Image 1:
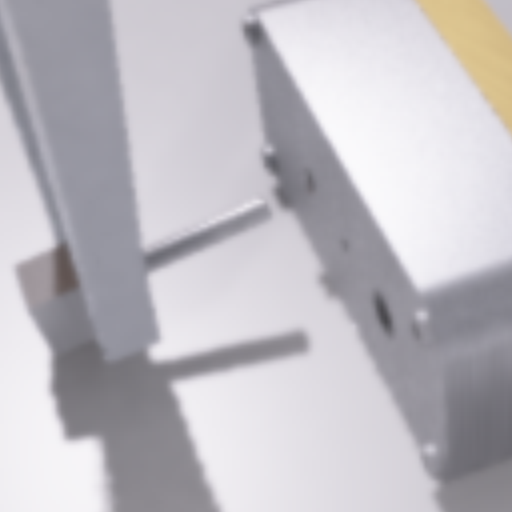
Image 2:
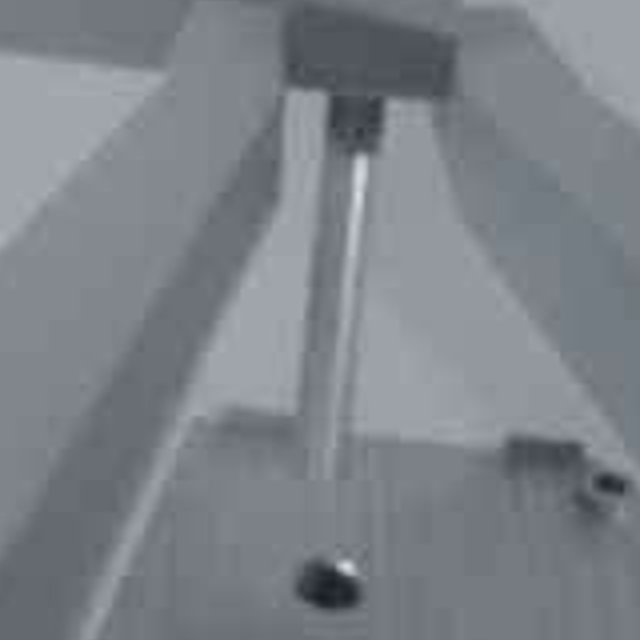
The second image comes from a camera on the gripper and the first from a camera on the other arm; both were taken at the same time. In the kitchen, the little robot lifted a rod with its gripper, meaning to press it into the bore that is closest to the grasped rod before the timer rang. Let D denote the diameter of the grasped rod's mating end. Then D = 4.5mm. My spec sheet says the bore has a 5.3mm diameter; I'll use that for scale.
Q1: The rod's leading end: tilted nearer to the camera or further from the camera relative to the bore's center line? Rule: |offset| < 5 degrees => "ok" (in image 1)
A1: nearer
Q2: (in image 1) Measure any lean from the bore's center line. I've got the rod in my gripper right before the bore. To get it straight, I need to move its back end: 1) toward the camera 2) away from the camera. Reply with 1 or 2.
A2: 1
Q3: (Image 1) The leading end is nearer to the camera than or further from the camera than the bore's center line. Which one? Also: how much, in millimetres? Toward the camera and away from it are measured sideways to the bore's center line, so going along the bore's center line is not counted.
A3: nearer, 0.4 mm
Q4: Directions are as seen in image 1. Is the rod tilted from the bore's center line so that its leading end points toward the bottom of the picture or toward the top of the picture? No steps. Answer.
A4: up
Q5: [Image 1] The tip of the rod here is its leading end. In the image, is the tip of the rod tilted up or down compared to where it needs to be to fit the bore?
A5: up
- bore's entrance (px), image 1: [309, 181]
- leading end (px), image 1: [268, 206]
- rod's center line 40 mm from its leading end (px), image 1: [54, 301]
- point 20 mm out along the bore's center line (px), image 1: [200, 214]
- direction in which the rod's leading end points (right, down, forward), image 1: [0.90, -0.41, 0.13]
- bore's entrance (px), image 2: [329, 583]
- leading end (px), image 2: [317, 477]
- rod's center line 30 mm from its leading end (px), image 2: [356, 101]
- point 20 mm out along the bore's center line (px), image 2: [355, 357]
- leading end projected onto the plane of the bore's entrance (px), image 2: [307, 570]
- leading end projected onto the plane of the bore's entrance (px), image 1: [313, 192]
